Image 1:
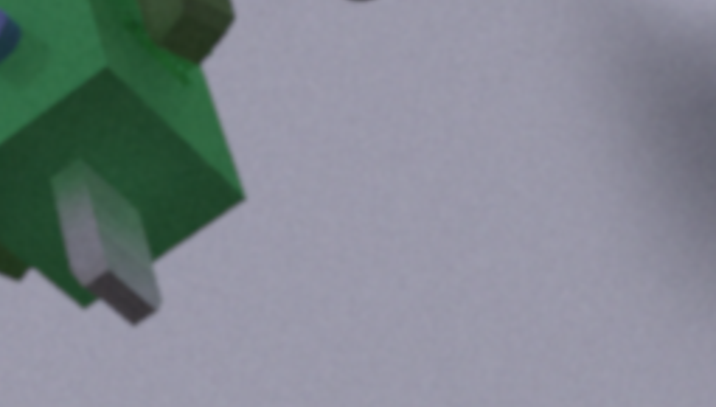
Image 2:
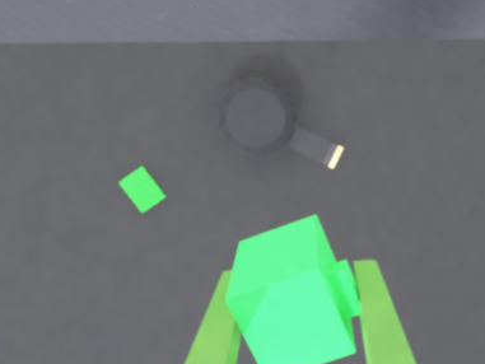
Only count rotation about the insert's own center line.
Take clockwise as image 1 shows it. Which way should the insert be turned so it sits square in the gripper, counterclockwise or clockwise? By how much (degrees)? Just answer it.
17 degrees counterclockwise

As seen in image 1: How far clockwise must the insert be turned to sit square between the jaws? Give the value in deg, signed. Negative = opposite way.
-17

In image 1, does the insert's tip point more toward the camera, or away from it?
Toward
